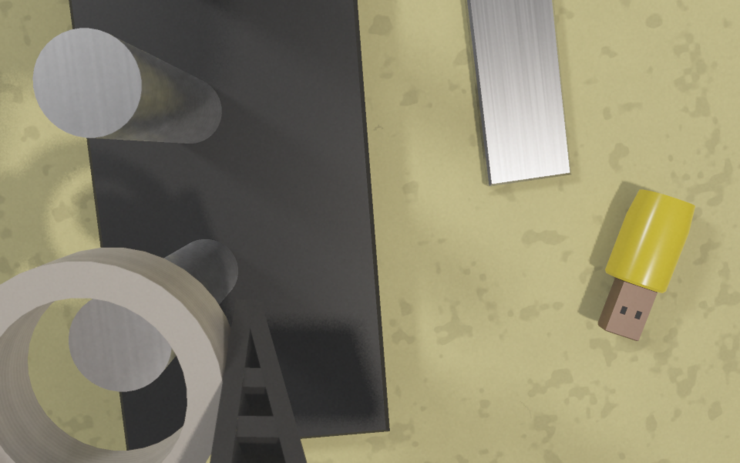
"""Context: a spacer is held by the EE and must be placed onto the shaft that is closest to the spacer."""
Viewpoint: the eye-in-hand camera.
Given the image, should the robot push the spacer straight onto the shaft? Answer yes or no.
Yes. It's lined up and straight, so guide it straight on.
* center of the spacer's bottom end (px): [117, 366]
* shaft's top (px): [120, 342]
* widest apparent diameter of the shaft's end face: 104 px
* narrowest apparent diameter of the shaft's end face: 98 px
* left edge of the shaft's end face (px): [68, 342]
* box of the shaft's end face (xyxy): [68, 292, 171, 391]
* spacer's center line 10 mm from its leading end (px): [86, 396]
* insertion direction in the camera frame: [-0.03, -0.12, 0.99]
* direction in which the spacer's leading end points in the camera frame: [-0.02, -0.13, 0.99]
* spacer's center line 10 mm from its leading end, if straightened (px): [86, 395]
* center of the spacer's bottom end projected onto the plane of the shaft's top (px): [121, 362]
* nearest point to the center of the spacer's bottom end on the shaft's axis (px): [116, 345]
